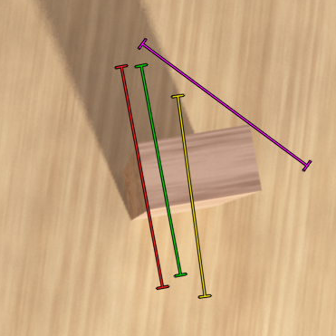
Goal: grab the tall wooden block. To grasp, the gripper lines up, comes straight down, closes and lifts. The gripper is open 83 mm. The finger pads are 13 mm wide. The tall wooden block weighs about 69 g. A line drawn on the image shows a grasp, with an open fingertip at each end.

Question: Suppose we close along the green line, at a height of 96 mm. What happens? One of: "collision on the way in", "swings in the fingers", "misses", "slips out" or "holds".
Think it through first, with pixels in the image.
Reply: Open fingertips: (141, 65) and (180, 275)
Way in: clear.
The fingers overlap it by 9 mm from their tips.
Width at the pads: 25 mm
Once gripped, the pads press on it head-on.
Weight: about 69 g
Center of mass: (181, 179), 14 mm horizontally from the middle of where it's gripped
The pads can hold that.
Answer: holds
